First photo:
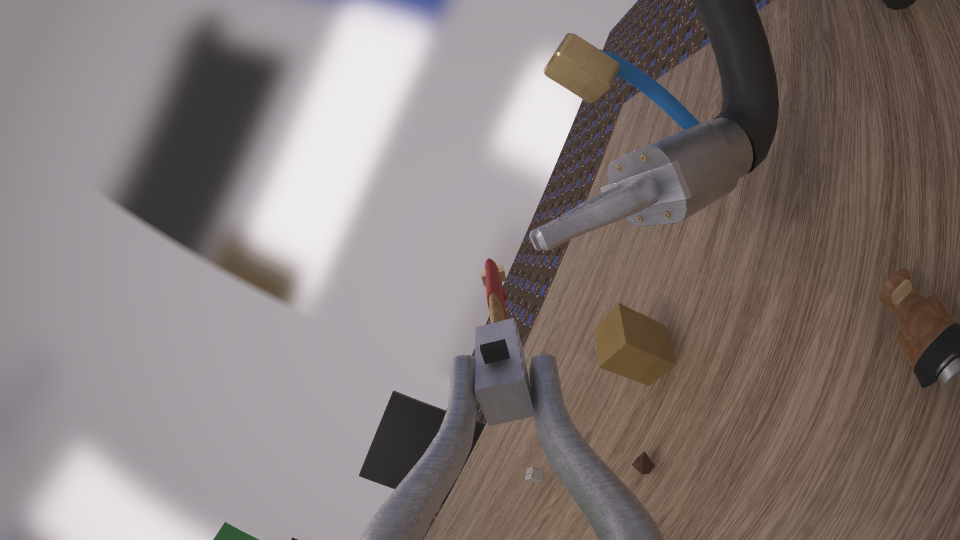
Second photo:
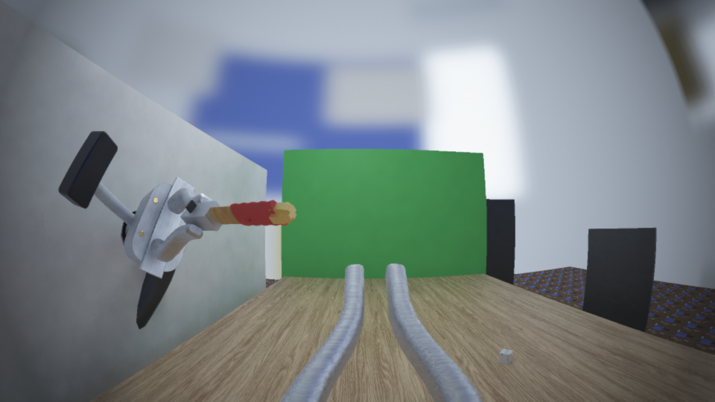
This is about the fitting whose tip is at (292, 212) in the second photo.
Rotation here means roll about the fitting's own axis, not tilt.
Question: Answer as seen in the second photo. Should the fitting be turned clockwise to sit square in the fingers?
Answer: No
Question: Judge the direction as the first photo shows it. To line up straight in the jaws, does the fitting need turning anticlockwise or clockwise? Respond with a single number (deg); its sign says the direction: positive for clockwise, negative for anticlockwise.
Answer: 16
